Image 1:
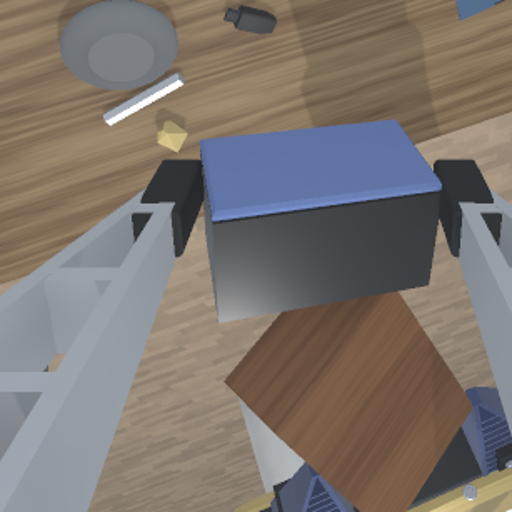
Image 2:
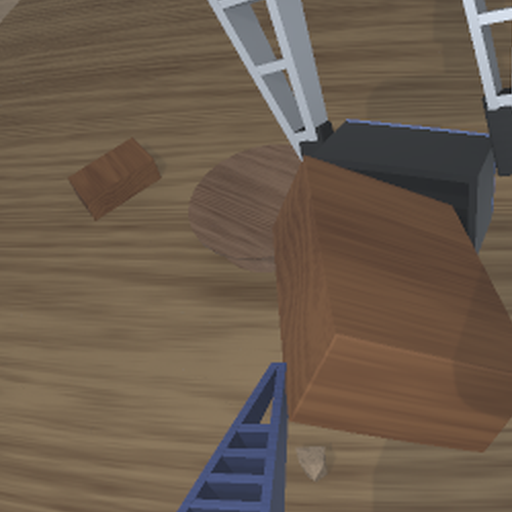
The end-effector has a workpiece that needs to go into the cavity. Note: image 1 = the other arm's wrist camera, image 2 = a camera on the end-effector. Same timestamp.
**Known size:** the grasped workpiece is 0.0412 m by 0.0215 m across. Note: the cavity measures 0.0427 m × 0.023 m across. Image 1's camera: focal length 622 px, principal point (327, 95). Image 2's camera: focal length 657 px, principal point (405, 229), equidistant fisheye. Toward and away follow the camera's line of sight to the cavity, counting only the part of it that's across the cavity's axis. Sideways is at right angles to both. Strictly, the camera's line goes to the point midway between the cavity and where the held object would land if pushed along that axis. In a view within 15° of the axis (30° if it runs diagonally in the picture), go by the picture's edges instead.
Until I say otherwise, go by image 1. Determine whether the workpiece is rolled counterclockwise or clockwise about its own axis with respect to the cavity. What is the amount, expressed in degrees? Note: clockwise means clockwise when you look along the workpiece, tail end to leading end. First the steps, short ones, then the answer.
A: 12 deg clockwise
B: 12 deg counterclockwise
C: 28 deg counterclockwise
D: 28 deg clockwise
Across its leading end, its midline runs from (247, 405) to (360, 264)
Matched to the cavity, that would run from (232, 374) to (382, 287)
So it's rolled about 28° clockwise
Answer: D
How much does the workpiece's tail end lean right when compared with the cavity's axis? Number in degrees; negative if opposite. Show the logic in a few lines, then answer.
Leading end at (307, 331)
50 mm back along its center line: (386, 424)
If it were straight, that would be at (302, 460)
The difference has a component of 83.6 px right
At about 3.6 px/mm, that's 83.6 / 3.6 = 23.2 mm
Its tail end leans asin(23.2 / 50) = 28° that way, so its leading end points left
Answer: 28
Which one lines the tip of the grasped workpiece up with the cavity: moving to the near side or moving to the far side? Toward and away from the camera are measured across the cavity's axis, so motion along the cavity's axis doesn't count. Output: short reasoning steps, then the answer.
Image 1: leading end at (307, 331), cavity at (312, 260)
Image 2: leading end at (363, 215), cavity at (392, 210)
Let g be the gap along the axis, d the offset away from image 1's camera, and s the offset to the right in image 1
s ≈ -0.7 mm
In image 1 it looks 16.3 mm out along the axis: 0.74 g - 0.68 d = 16.3
In image 2 it looks 5.2 mm out along the axis: 0.58 g + 0.58 d - 0.57 s = 5.2
Solving: g = 15.4 mm, d = -7.2 mm
Answer: far side
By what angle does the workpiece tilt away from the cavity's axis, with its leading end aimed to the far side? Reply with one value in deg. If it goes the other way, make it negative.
-9
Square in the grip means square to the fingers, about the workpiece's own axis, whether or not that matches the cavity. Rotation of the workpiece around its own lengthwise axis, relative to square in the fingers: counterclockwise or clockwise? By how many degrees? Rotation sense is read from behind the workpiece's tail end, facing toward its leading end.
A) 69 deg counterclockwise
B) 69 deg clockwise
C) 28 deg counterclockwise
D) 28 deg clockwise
D
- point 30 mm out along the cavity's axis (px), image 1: (309, 348)
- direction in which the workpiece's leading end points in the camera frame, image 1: [-0.43, -0.73, -0.54]
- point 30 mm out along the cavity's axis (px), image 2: (354, 271)
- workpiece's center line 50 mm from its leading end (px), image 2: (402, 348)
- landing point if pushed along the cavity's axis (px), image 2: (382, 187)
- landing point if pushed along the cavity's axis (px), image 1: (308, 282)
